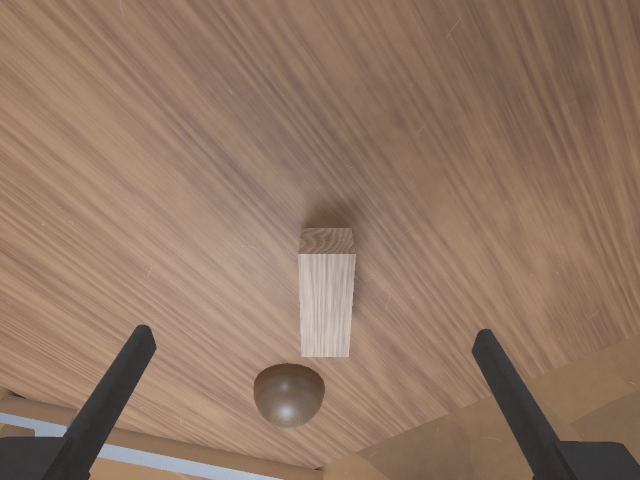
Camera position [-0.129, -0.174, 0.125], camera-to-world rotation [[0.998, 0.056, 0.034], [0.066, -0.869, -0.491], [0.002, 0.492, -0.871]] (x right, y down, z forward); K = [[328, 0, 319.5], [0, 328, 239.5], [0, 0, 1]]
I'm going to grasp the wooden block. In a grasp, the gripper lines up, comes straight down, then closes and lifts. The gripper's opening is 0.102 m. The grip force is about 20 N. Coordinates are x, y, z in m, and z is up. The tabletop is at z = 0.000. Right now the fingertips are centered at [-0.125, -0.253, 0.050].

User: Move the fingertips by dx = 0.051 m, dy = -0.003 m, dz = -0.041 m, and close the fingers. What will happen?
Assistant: A finger hits the wooden block on the way in.

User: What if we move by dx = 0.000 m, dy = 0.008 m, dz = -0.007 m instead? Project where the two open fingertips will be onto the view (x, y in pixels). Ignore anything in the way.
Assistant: [160, 301] and [472, 305]
